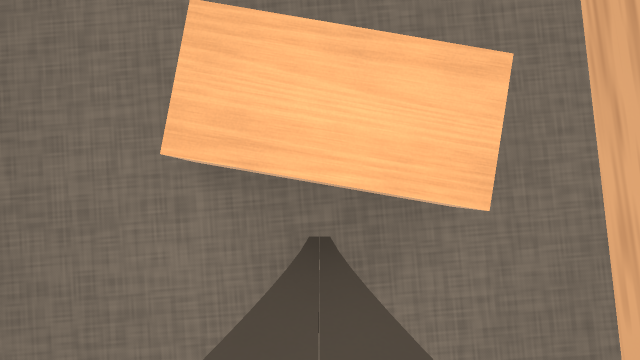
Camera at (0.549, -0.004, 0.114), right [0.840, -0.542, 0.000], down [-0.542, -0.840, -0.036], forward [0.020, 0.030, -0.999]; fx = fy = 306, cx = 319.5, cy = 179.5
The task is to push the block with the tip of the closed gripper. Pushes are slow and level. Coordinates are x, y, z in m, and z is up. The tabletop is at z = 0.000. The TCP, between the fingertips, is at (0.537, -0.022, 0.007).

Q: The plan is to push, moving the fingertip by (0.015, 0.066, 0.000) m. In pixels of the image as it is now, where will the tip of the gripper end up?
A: (254, 70)

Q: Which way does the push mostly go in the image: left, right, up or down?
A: up

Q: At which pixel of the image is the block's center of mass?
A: (335, 114)

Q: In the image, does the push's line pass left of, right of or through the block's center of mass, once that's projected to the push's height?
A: Left of it

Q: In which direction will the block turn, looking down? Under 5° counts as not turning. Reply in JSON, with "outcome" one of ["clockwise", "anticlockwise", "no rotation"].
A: {"outcome": "clockwise"}
